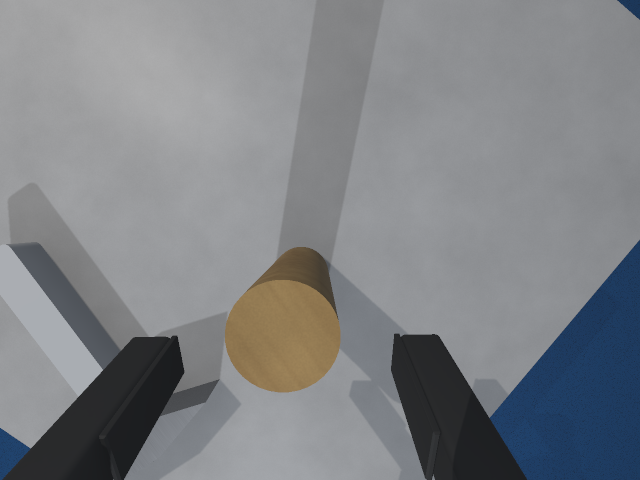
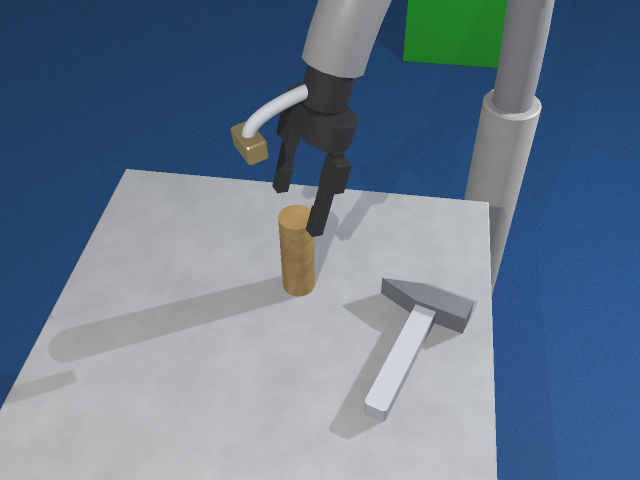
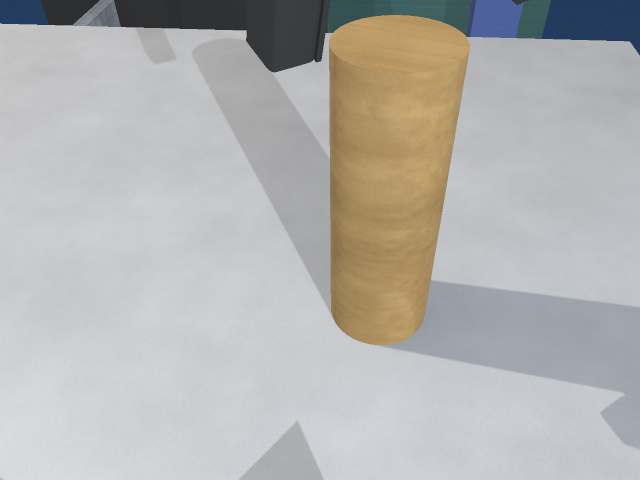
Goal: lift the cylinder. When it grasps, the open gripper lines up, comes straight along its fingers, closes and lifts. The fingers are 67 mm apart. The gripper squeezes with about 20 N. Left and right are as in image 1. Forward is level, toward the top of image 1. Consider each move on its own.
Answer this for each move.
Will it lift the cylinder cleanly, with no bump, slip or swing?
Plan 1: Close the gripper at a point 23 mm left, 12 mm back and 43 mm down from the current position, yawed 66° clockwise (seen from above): No.
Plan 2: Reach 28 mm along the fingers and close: Yes.
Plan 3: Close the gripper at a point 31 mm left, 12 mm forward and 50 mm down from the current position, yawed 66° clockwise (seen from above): No.
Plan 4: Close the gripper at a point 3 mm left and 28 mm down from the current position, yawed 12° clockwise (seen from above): Yes.
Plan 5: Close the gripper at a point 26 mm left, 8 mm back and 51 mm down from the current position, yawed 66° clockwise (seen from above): No.
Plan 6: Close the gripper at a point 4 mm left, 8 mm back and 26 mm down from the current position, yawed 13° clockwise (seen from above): Yes.
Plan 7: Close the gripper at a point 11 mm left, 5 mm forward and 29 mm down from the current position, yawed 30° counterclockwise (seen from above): Yes.
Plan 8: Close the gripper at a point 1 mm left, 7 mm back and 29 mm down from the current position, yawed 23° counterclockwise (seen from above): Yes.
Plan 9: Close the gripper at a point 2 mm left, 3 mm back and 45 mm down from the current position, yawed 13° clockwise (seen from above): Yes.
